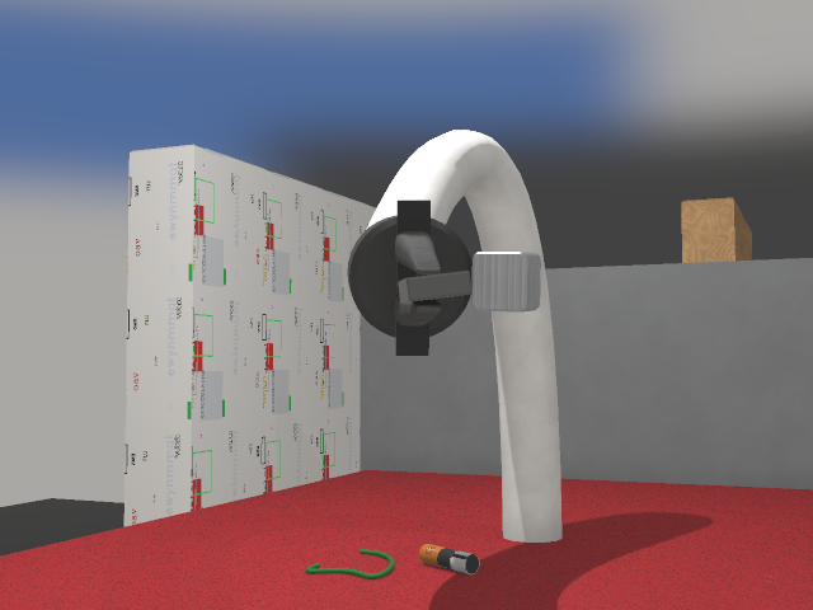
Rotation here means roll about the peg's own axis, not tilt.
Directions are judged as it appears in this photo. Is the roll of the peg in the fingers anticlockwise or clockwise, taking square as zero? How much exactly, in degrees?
anticlockwise, 7.0°
